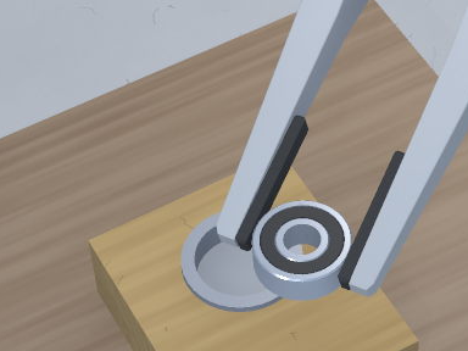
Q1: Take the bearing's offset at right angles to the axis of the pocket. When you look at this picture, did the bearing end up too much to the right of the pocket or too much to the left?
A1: right

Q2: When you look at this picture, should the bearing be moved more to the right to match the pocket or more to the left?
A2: left

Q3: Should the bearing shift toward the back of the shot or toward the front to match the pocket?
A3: Toward the back
